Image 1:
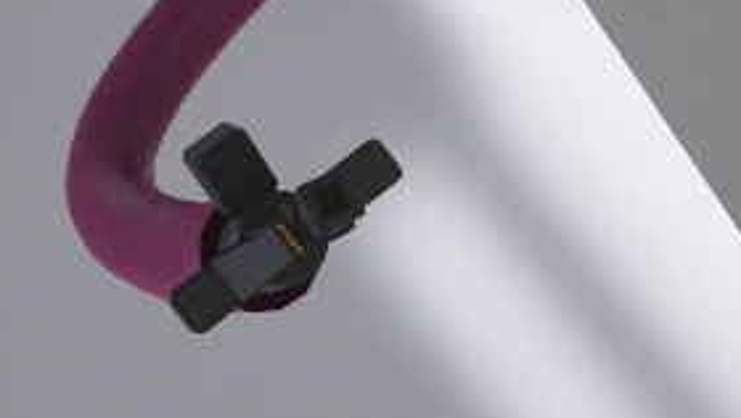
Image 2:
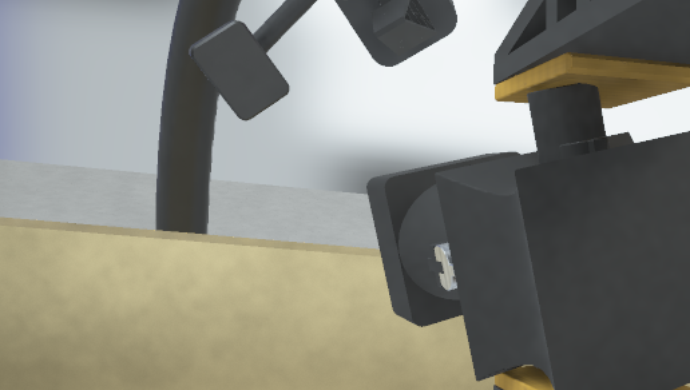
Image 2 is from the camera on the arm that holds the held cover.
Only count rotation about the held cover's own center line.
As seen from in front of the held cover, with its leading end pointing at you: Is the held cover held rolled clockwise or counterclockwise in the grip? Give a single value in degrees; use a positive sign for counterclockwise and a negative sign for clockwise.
-13
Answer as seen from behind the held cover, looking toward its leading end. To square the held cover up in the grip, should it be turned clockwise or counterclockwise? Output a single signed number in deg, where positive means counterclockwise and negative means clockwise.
-13
